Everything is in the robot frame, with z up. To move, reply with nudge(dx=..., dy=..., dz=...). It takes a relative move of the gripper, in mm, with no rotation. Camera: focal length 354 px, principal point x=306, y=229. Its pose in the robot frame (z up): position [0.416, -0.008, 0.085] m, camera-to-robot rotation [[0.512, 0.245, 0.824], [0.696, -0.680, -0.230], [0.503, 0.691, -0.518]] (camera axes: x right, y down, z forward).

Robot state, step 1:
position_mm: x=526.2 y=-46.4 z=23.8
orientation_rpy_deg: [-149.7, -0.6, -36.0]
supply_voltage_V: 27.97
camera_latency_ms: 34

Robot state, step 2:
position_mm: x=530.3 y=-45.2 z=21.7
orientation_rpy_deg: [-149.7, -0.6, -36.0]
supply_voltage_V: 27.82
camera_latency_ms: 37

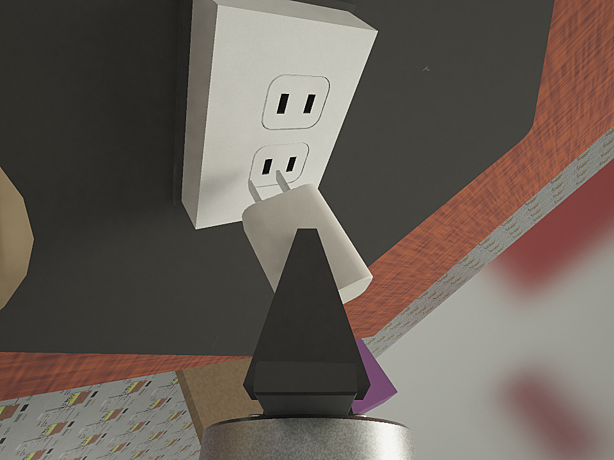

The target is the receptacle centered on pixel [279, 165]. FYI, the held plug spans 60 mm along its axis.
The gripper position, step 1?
x=526.2 y=-46.4 z=23.8
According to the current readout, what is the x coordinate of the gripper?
530.3
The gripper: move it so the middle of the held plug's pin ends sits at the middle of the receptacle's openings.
nudge(dx=10.9, dy=6.7, dz=-8.9)
